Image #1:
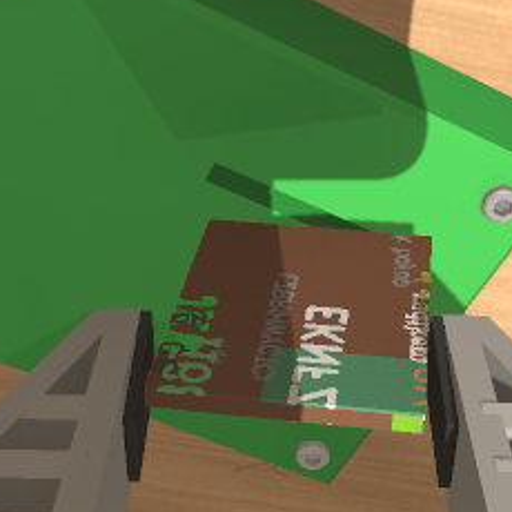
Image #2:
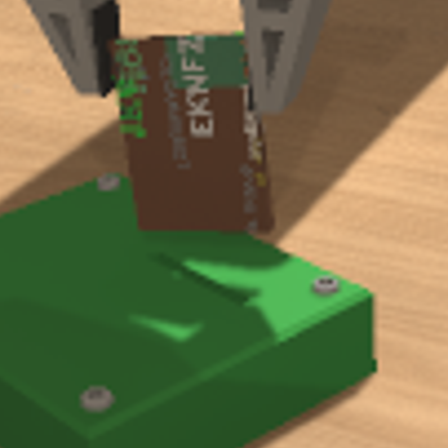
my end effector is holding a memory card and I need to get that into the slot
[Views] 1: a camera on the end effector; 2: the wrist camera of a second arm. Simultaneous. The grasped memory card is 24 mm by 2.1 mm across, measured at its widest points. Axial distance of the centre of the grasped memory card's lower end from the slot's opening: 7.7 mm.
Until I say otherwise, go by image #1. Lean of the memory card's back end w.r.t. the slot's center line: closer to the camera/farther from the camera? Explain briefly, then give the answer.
Leading end at (319, 235)
30 mm back along its center line: (284, 397)
If it were straight, that would be at (324, 431)
The difference has a component of 30.8 px closer to the camera
At about 8.42 px/mm, that's 30.8 / 8.42 = 3.7 mm
Its back end leans asin(3.7 / 30) = 7° that way, so its leading end points farther from the camera
Answer: Closer
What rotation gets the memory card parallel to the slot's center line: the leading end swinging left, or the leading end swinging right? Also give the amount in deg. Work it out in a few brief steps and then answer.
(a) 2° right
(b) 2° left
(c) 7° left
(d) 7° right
Leading end at (319, 235)
30 mm back along its center line: (284, 397)
If it were straight, that would be at (324, 431)
The difference has a component of 38.9 px left
At about 11.53 px/mm, that's 38.9 / 11.53 = 3.4 mm
Its back end leans asin(3.4 / 30) = 7° that way, so its leading end points right
Answer: c
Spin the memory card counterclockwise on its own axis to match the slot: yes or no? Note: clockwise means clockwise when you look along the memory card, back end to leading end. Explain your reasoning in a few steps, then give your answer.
Across its leading end, its midline runs from (209, 226) to (431, 244)
Matched to the slot, that would run from (221, 183) to (415, 286)
So it's rolled about 26° counterclockwise
Answer: No
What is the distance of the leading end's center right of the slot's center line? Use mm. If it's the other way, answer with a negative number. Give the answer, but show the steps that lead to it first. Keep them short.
Leading end at (319, 235), slot at (306, 213)
Gap along the axis ≈ 7.7 mm
Pushed straight in, it lands at (318, 196)
Its miss has a component of 12.1 px right
Scale that way ≈ 8.79 px/mm
Offset = 12.1 / 8.79 = 1.4 mm
Answer: +1.4
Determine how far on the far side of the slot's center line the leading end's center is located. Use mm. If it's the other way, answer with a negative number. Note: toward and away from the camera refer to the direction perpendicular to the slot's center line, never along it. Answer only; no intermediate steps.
-2.4
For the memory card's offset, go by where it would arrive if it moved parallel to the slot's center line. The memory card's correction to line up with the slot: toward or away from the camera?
Away
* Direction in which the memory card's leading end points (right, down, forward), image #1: [0.14, -0.49, 0.86]
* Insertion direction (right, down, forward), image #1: [0.02, -0.59, 0.80]
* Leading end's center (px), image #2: (206, 229)
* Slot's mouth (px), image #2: (196, 277)
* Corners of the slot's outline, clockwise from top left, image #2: (145, 256), (158, 251), (251, 298), (238, 304)
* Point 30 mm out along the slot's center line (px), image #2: (181, 107)
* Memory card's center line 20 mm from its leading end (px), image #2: (188, 110)
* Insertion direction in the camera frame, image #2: [0.06, 0.88, 0.48]
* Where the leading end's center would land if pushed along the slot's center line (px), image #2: (209, 271)
